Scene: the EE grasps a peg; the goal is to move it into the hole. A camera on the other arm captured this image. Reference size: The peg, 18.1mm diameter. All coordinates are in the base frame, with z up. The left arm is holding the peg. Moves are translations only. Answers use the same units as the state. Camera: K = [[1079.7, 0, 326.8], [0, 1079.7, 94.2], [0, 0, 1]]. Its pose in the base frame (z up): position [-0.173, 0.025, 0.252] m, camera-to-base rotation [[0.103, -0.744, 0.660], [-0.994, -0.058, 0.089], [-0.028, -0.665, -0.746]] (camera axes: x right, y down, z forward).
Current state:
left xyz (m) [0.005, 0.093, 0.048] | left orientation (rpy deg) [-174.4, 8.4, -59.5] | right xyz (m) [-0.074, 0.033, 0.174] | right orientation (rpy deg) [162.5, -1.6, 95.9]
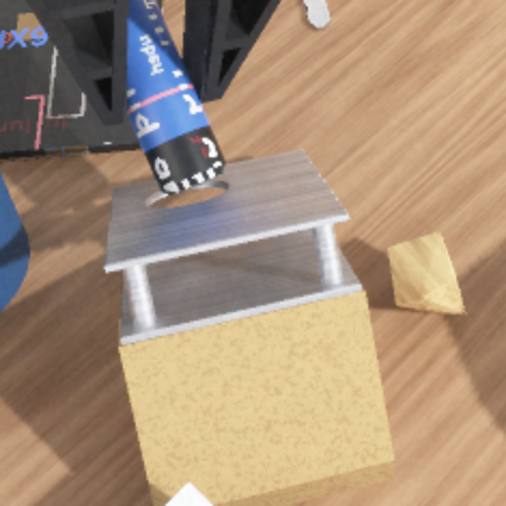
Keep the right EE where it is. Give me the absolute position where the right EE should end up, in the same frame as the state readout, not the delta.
[-0.074, 0.033, 0.174]
